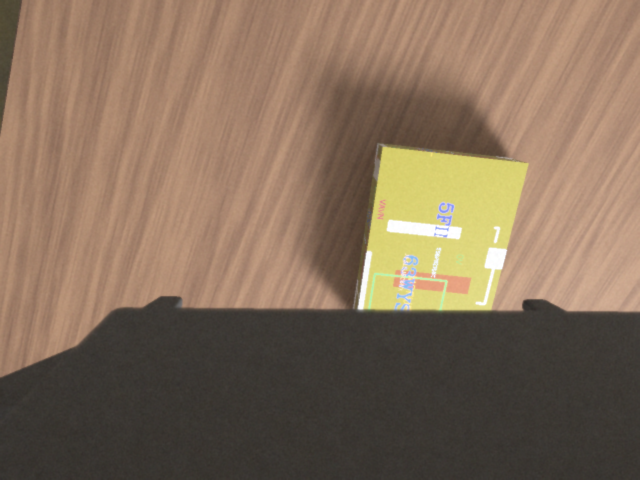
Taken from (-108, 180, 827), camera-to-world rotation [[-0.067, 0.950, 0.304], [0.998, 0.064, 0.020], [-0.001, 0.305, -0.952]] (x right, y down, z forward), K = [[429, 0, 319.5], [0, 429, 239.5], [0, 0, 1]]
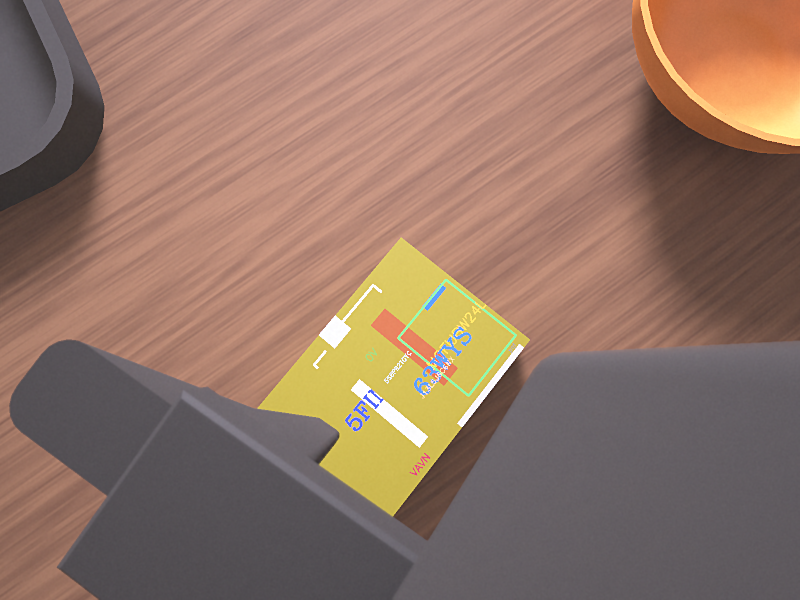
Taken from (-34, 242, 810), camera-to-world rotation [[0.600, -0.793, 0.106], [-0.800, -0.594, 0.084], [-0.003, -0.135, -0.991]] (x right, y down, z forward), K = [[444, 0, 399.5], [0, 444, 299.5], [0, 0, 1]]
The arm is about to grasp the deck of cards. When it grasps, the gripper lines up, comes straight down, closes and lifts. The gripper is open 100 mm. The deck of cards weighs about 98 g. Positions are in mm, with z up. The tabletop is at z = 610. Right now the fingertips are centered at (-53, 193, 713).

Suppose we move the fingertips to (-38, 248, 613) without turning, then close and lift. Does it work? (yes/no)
yes

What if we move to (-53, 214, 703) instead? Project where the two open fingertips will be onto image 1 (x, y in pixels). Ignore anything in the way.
(259, 292) and (575, 295)

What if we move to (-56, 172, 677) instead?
(155, 247) and (424, 249)

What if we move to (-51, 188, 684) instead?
(192, 269) and (470, 271)

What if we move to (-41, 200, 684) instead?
(227, 297) and (499, 299)

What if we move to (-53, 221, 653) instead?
(290, 244) and (524, 246)

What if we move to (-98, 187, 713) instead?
(155, 144) and (536, 147)

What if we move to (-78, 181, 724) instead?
(116, 228) and (513, 232)

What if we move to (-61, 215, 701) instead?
(262, 265) and (578, 268)
